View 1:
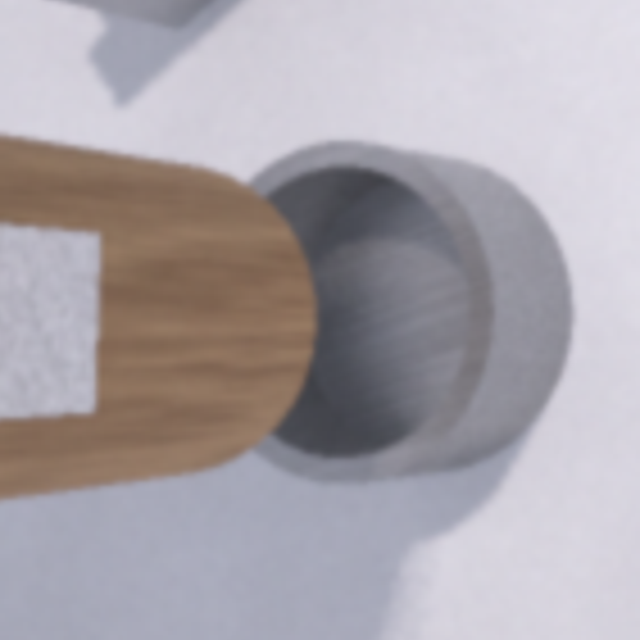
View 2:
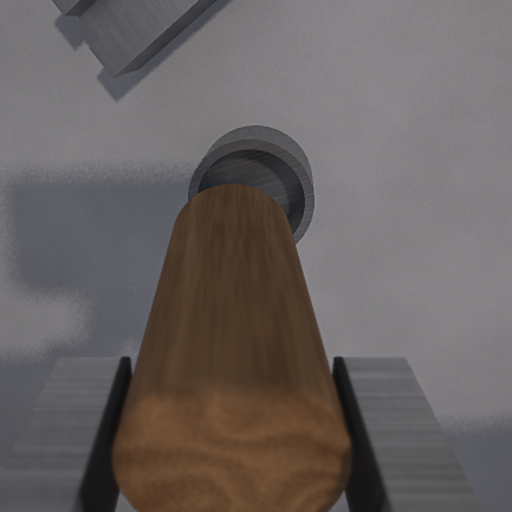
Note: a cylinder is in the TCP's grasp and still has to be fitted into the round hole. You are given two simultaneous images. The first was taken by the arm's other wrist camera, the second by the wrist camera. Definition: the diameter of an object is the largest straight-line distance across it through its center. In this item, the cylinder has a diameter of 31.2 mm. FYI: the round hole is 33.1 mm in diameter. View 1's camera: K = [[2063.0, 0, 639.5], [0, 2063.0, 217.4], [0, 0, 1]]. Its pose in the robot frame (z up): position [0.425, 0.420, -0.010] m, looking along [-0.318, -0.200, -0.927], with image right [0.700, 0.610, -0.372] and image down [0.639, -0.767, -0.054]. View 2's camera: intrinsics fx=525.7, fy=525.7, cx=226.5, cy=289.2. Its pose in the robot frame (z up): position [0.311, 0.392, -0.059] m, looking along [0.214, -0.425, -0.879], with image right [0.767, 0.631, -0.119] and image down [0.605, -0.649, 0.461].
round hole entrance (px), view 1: (339, 311)
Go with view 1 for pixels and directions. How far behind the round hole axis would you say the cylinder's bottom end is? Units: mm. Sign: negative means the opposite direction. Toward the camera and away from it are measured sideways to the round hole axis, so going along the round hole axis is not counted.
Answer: 2.5
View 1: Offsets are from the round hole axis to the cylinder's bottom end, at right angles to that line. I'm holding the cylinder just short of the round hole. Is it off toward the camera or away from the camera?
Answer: It's off away from the camera.
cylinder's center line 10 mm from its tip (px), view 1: (121, 318)
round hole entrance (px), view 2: (250, 203)
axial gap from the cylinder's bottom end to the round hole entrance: 28.6 mm
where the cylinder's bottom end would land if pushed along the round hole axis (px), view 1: (319, 321)
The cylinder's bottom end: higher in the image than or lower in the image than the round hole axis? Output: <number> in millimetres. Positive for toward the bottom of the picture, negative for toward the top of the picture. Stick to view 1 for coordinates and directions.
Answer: 1.1
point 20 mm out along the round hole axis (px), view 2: (244, 227)
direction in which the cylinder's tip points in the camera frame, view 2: [0.01, -0.46, 0.89]
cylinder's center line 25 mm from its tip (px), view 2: (231, 287)
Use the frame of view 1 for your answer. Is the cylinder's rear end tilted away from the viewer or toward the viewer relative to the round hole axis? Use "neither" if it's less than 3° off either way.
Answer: toward
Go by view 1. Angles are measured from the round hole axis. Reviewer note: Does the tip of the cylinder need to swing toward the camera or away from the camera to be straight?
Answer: The tip needs to swing 6° toward the camera.
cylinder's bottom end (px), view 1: (172, 319)
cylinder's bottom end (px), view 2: (231, 242)
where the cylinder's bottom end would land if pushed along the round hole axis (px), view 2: (242, 207)
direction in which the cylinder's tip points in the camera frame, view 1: [0.27, 0.05, 0.96]
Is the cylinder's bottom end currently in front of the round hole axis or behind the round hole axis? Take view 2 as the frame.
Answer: behind
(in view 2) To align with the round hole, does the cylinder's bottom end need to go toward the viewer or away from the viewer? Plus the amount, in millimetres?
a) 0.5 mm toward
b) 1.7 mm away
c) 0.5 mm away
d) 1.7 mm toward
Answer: d
